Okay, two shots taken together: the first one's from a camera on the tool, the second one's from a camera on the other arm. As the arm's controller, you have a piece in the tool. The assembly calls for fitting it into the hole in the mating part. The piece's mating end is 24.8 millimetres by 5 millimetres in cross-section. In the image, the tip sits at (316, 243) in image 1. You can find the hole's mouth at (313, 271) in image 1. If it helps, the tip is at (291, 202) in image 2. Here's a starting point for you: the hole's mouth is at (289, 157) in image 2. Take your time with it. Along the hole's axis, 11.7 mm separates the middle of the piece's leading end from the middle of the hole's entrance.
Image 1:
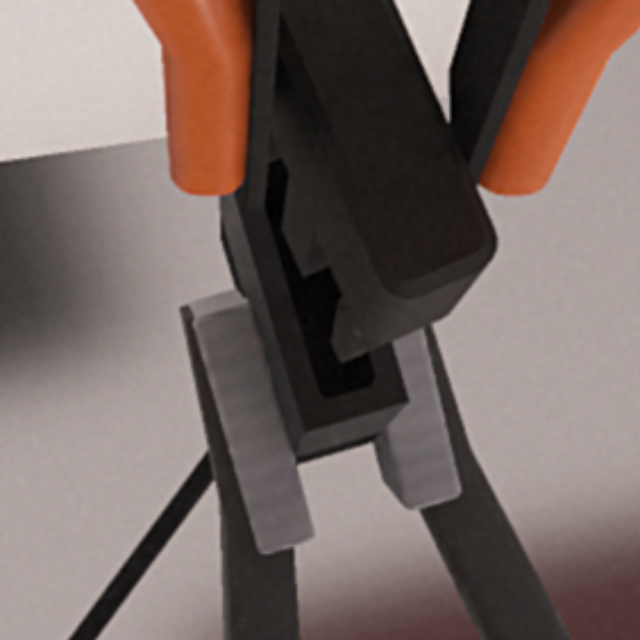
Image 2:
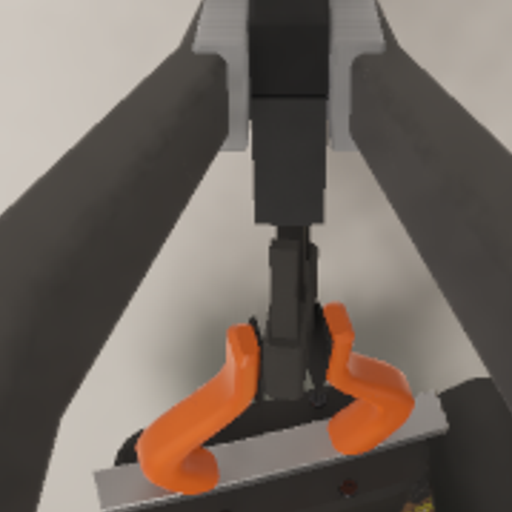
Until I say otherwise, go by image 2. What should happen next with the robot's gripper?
Roll the piece 7 deg clockwise, as seen from its tail end. Then guide it straight in.
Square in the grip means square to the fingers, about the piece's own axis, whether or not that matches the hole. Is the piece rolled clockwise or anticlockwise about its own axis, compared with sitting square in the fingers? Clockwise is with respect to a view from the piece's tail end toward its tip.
anticlockwise
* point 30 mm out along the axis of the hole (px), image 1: (335, 188)
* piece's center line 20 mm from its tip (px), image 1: (331, 182)
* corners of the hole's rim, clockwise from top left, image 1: (249, 157), (305, 140), (378, 384), (321, 401)
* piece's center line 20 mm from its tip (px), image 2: (291, 272)
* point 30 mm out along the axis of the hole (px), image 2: (289, 267)
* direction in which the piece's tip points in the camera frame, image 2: [0.00, -0.80, -0.60]
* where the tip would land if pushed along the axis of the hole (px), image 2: (291, 157)
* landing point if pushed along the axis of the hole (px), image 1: (310, 271)
